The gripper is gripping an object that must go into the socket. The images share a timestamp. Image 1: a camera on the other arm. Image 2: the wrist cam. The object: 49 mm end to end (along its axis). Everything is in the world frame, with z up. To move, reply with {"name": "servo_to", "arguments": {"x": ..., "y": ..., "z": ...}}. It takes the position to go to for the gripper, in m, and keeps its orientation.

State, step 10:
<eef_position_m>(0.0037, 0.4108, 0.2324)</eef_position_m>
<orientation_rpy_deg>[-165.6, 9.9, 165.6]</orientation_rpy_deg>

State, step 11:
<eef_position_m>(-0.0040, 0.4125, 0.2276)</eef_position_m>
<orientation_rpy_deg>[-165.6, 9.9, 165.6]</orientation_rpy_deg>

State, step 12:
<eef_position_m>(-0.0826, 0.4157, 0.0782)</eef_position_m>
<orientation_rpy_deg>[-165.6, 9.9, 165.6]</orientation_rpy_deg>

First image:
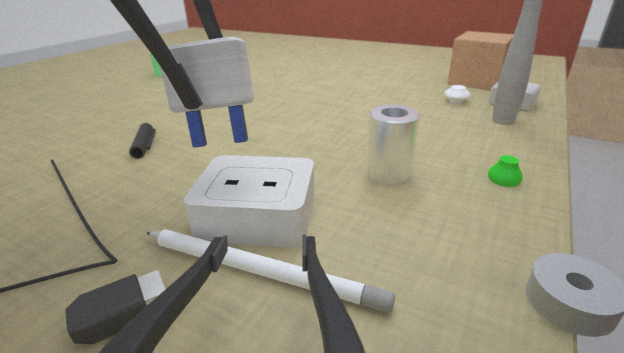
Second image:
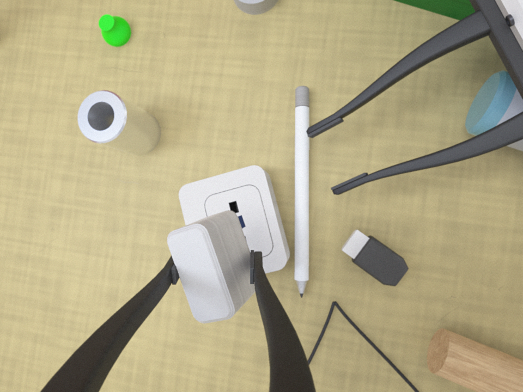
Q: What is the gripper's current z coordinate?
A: 0.0782
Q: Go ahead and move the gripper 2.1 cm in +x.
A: {"name": "servo_to", "arguments": {"x": -0.0616, "y": 0.4157, "z": 0.0782}}
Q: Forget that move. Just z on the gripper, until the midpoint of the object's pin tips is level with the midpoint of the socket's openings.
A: {"name": "servo_to", "arguments": {"x": -0.0826, "y": 0.4157, "z": 0.0497}}
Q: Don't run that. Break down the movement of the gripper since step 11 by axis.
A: (-0.0786, 0.0032, -0.1494)
